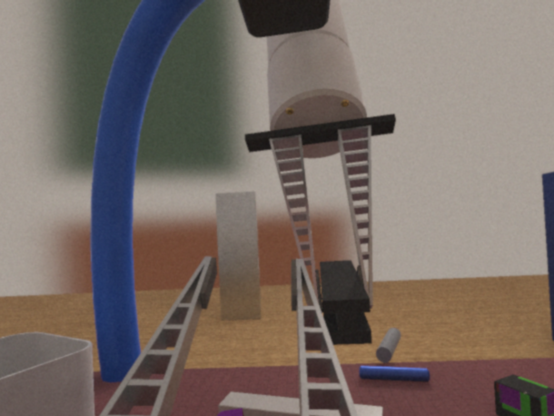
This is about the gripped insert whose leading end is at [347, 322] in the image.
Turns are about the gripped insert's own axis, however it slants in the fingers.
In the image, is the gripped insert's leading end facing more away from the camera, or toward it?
toward
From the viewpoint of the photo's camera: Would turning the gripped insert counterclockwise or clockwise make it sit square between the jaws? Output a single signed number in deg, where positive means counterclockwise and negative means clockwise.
2.7
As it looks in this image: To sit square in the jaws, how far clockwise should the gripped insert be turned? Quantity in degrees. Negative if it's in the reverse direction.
-2.7
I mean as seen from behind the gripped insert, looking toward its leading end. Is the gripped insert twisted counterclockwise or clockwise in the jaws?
counterclockwise
